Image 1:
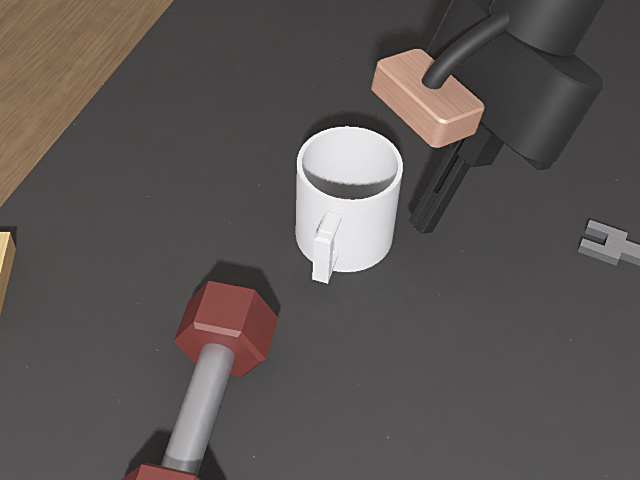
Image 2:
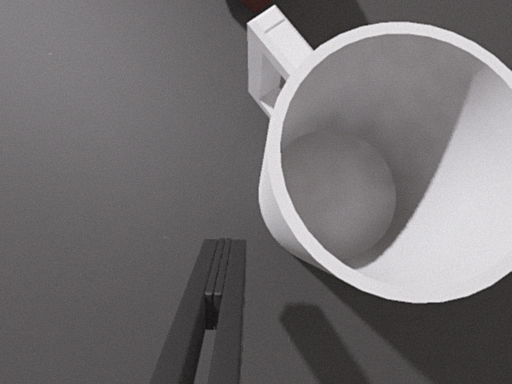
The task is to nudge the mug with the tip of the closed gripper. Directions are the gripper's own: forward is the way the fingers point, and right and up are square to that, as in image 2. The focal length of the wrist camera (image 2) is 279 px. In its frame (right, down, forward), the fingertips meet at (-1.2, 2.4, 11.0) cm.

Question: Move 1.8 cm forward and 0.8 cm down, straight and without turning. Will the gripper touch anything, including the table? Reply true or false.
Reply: false

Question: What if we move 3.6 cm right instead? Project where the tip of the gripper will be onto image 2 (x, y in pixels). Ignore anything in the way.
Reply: (316, 253)

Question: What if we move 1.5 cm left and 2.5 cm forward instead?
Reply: (199, 226)

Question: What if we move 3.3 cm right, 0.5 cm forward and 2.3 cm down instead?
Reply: (303, 293)

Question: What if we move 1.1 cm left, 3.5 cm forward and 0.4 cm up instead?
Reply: (210, 210)

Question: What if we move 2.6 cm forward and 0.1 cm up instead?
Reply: (231, 224)

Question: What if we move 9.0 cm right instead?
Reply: (450, 254)
